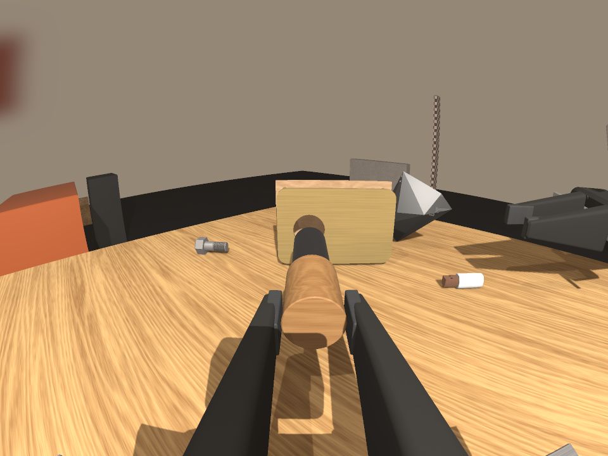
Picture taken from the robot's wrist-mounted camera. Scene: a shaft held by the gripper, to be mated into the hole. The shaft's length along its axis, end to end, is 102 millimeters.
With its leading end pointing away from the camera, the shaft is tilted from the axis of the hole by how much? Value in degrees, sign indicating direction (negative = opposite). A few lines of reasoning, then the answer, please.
If it were straight, the shaft would be seen about 20° from end-on
It's seen about 20° from end-on
Its back end leans 20 - 20 = 0°
=> 0
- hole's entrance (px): (309, 230)
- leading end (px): (309, 242)
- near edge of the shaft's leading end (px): (308, 227)
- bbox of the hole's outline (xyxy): [293, 214, 324, 244]
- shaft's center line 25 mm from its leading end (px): (310, 255)
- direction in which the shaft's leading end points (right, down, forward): [0.00, -0.30, 0.95]
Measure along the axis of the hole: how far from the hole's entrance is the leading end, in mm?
Unclear from this far: probably 11 to 37 mm. A closer look would settle it.
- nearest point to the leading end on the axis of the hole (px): (309, 243)
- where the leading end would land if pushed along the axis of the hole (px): (309, 228)
